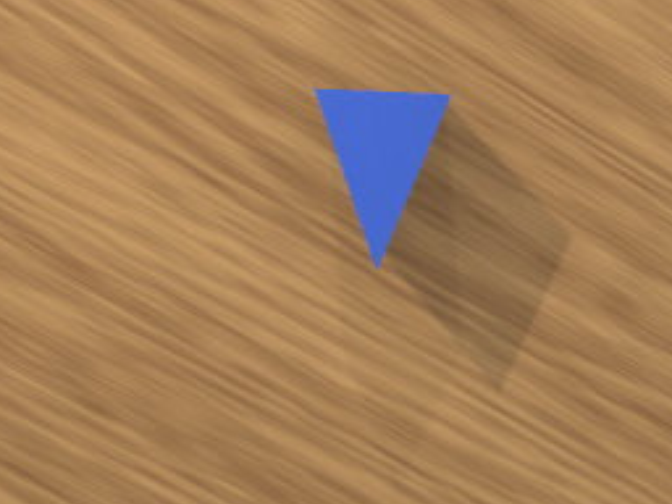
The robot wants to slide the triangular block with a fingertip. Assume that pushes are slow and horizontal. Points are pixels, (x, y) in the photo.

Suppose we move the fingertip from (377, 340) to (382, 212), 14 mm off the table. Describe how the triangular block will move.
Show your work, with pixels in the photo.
In the photo, it goes mostly up.
The center of mass is at (382, 151).
The push's line passes through the center of mass.
Pushing up, through the center of mass, slides it with almost no turn.
Answer: It slides along with almost no turn.
